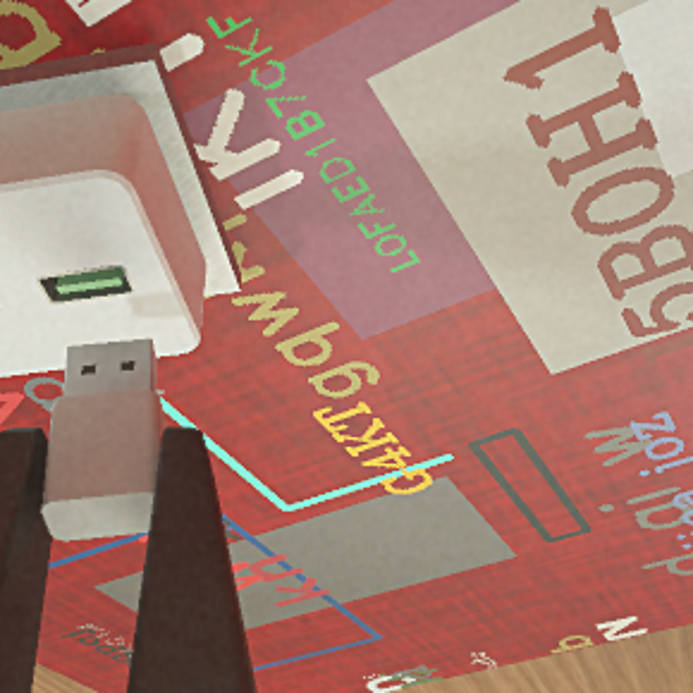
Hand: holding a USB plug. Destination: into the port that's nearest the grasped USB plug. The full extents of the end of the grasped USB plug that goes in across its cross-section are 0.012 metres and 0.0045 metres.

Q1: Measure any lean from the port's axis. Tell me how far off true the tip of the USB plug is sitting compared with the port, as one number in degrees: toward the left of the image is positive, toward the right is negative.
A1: 4°
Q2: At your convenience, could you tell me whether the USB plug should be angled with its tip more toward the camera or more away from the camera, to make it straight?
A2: Toward
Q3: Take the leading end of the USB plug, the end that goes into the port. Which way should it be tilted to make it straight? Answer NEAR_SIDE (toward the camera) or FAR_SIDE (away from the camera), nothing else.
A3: NEAR_SIDE
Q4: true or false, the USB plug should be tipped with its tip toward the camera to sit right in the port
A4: true
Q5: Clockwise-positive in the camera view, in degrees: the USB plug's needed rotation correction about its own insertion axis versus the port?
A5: -9°
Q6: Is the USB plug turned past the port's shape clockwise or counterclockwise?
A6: clockwise
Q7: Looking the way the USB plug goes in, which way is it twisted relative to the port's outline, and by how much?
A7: Clockwise, 9°
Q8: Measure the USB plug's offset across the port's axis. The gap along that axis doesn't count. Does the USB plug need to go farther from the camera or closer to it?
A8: Closer to the camera, by 3.2 mm.
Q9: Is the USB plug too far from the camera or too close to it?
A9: Too far from the camera, by 3.2 mm.
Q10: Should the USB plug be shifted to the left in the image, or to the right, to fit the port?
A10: It should be shifted to the left.
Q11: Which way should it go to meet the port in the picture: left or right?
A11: Left
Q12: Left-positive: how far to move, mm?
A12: 5.2 mm
